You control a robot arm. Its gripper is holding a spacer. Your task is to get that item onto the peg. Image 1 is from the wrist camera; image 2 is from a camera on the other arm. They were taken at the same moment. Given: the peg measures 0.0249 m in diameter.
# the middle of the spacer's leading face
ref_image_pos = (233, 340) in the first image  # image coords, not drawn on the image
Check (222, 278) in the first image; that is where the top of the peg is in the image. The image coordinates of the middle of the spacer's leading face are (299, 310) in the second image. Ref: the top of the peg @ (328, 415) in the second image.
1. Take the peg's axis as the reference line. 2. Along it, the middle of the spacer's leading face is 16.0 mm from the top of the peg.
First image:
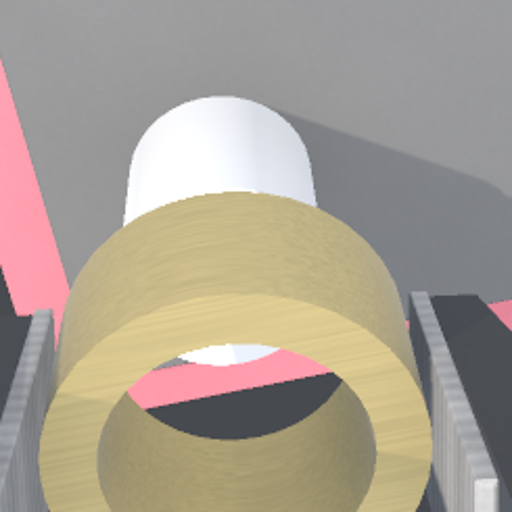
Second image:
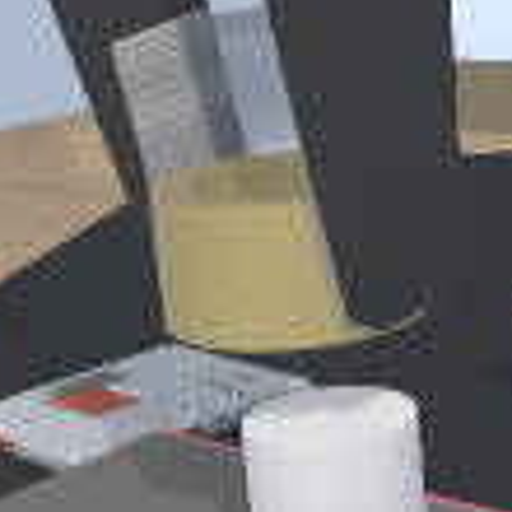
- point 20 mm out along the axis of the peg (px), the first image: (224, 382)
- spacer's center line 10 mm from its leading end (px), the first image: (235, 399)
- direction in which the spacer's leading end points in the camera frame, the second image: [0.10, 0.96, 0.26]
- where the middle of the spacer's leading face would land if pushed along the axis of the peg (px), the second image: (310, 418)
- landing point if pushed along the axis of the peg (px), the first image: (231, 261)
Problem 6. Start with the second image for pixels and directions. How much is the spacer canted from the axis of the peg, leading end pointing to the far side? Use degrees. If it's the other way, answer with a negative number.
0
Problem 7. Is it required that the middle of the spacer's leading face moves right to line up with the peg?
yes
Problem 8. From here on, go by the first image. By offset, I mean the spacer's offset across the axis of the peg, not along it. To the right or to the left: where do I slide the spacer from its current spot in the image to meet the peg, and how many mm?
To the left, 1 mm
